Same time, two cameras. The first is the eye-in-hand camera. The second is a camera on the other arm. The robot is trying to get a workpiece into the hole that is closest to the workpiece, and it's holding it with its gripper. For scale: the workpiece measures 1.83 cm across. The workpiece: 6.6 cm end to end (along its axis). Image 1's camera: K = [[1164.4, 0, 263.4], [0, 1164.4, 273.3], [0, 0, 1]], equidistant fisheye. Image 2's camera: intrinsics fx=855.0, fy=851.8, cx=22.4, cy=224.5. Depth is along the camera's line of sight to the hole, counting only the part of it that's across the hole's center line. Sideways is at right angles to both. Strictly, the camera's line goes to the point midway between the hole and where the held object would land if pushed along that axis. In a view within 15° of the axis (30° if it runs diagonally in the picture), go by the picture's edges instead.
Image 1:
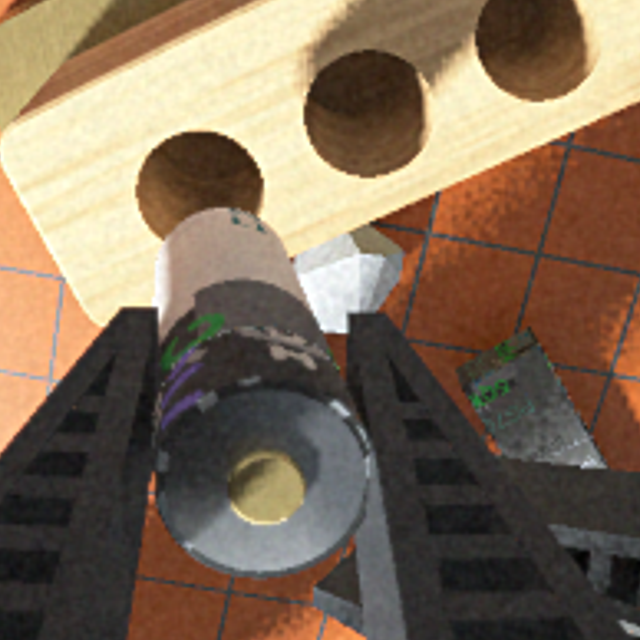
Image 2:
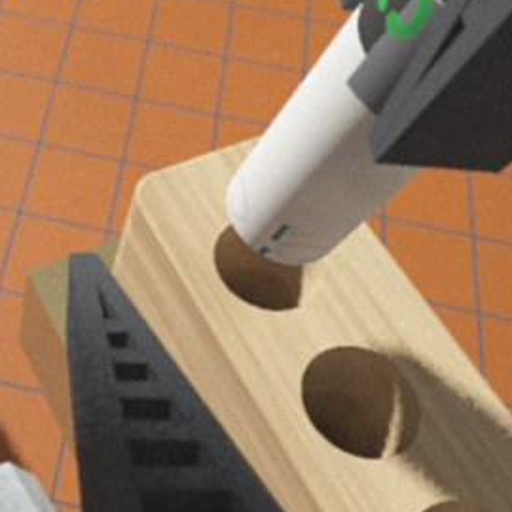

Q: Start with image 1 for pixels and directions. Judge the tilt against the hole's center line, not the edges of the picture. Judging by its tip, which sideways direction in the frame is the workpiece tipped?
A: Left

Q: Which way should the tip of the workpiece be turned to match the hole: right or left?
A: Right

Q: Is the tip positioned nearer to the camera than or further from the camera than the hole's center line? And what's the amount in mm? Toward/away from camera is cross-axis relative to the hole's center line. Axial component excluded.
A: further, 4.0 mm

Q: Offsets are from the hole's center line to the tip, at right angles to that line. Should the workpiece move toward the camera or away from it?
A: toward

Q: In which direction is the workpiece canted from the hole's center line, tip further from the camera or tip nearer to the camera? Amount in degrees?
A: further, 6.8°

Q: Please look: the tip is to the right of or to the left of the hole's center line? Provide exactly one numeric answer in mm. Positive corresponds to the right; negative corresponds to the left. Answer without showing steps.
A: +4.7
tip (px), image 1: [222, 274]
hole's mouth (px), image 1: [200, 192]
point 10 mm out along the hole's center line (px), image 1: [196, 213]
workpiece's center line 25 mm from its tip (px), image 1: [234, 332]
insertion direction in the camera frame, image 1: [0.00, -0.36, 0.93]
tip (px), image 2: [283, 211]
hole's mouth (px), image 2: [267, 262]
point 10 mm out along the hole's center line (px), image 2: [285, 232]
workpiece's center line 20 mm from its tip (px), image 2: [346, 141]
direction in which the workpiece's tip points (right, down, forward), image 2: [-0.15, 0.45, 0.88]
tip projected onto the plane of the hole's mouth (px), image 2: [244, 281]
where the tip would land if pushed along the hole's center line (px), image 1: [227, 221]

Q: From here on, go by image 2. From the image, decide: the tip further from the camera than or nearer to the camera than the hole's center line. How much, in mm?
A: nearer, 5.9 mm
